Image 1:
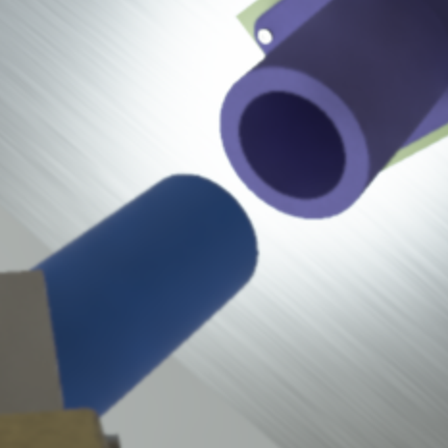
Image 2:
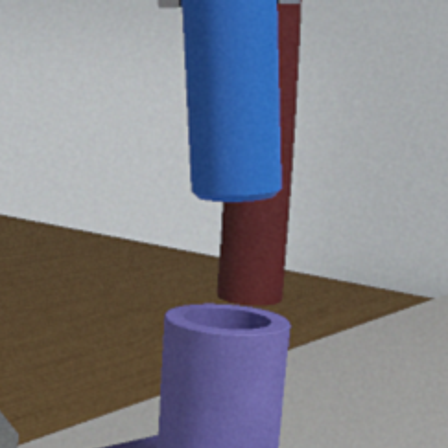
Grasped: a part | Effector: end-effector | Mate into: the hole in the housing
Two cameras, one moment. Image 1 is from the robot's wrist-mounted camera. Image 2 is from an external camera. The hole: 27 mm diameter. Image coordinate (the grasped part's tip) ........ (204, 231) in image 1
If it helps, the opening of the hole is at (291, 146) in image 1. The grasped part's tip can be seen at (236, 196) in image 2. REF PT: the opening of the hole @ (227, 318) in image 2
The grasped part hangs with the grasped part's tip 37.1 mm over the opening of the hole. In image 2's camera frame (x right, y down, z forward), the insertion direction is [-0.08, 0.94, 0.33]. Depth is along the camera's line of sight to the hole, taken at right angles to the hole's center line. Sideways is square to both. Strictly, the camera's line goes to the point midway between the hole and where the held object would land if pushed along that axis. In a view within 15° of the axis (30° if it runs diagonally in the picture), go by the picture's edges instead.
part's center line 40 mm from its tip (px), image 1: (81, 329)
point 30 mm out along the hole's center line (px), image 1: (223, 214)
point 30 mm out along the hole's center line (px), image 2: (235, 220)
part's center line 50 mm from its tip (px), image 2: (229, 17)
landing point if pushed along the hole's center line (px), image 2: (227, 318)
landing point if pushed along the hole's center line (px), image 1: (291, 145)
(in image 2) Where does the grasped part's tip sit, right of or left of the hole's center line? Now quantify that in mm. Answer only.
left, 0.1 mm
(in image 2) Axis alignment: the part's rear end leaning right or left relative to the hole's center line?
left
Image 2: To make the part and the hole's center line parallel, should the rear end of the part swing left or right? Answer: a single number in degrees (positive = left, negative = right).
-6
